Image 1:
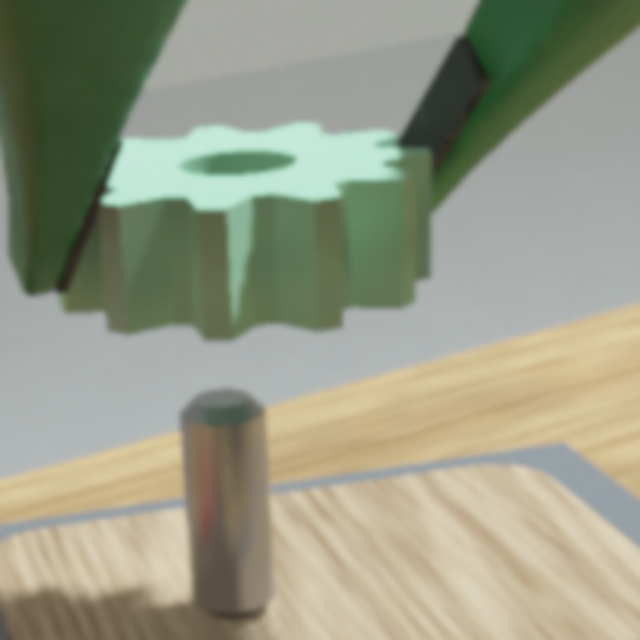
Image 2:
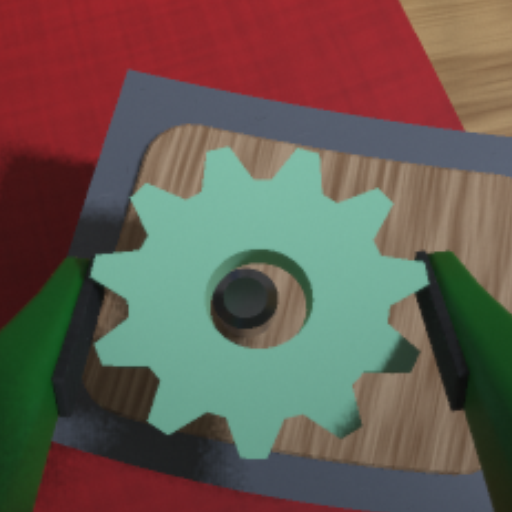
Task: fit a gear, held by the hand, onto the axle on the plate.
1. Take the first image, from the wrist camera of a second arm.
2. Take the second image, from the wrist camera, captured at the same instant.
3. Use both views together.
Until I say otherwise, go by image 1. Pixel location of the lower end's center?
(242, 286)

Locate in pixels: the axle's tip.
(221, 397)

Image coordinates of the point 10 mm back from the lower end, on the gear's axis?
(239, 209)

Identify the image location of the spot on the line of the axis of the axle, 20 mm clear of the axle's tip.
(213, 250)

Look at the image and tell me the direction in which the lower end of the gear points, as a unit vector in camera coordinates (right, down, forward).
[0.07, 0.91, 0.41]

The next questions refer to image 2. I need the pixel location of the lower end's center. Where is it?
(258, 307)

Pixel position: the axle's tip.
(245, 297)

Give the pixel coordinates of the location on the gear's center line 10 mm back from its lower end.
(258, 302)

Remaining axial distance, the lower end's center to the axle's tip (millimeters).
15.6 mm

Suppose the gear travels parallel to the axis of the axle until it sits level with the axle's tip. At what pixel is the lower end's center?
(258, 315)

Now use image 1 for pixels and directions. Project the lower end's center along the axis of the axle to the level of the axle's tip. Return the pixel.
(248, 400)

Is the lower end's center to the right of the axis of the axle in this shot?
yes

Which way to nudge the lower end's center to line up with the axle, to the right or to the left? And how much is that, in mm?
3.6 mm left

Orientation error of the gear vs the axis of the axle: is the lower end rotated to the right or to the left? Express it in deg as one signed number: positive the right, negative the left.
-1

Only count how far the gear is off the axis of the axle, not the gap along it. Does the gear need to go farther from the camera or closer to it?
Farther from the camera, by 2.0 mm.
